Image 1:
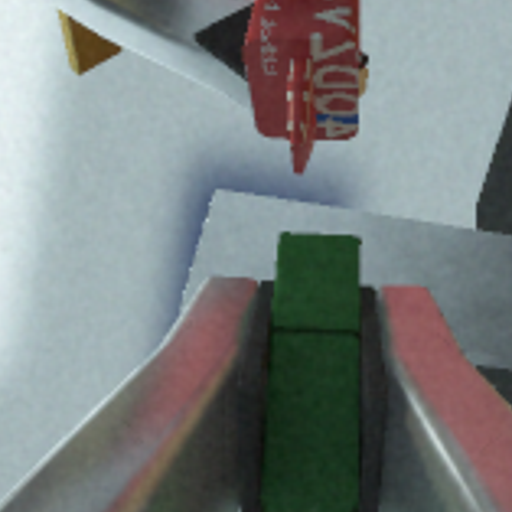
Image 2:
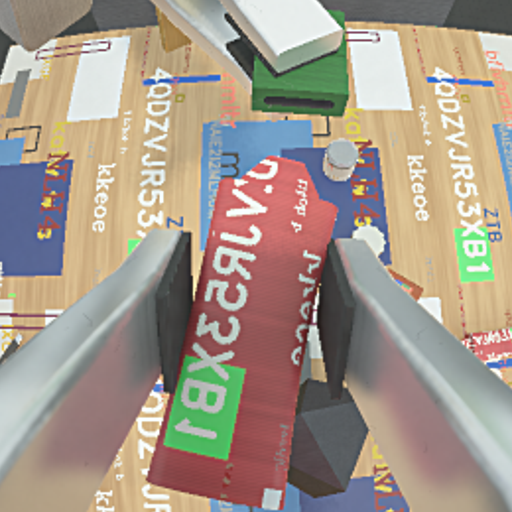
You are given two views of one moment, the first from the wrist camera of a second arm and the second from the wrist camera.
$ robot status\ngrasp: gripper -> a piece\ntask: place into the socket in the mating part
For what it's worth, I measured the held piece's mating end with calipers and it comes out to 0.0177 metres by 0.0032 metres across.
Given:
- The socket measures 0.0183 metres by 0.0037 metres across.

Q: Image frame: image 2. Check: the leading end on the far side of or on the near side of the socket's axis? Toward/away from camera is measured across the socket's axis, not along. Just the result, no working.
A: near side

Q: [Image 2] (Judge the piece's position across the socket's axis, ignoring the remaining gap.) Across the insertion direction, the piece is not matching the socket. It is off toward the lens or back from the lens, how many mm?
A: Toward the lens, 4 mm.

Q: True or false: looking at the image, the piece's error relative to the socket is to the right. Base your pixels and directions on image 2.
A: False

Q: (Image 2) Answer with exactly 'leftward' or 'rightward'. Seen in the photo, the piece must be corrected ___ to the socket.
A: rightward

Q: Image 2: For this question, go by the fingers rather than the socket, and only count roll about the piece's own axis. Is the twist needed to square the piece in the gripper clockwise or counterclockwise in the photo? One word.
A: counterclockwise

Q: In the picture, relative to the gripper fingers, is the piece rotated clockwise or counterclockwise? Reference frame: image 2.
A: It's rotated clockwise.

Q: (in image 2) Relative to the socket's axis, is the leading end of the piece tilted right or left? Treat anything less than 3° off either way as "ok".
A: right

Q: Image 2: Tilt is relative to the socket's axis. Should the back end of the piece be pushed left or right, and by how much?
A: Right, 10°

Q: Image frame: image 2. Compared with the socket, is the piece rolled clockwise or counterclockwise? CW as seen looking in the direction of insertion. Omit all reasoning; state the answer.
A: clockwise

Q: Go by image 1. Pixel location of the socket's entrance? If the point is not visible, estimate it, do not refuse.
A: (317, 289)

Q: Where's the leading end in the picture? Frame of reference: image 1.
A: (297, 159)

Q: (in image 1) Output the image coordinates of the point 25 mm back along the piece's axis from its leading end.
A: (310, 30)

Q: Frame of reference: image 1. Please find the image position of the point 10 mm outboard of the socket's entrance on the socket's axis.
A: (320, 229)

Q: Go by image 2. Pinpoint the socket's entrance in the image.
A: (299, 102)

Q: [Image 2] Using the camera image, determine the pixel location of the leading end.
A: (286, 160)

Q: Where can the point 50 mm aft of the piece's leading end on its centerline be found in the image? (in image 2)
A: (236, 384)

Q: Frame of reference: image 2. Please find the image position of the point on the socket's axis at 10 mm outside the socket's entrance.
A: (298, 134)

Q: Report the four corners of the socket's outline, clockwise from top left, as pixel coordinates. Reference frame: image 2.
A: (264, 95), (335, 100), (332, 109), (263, 104)

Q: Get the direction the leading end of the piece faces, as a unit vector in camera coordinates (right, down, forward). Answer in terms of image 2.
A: [0.17, -0.91, 0.38]

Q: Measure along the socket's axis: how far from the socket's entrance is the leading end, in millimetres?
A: 20 mm

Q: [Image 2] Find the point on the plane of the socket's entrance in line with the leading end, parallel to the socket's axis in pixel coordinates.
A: (288, 92)

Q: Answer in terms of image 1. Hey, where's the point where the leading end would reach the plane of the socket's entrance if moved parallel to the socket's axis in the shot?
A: (287, 275)

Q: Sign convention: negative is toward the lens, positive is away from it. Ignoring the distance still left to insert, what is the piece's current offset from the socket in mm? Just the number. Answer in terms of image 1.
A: -3

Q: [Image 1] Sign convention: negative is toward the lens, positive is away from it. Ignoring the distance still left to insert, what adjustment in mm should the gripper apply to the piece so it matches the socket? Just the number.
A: 3

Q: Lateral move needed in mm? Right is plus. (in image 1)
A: 4 mm

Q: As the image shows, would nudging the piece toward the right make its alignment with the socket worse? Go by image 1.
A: No
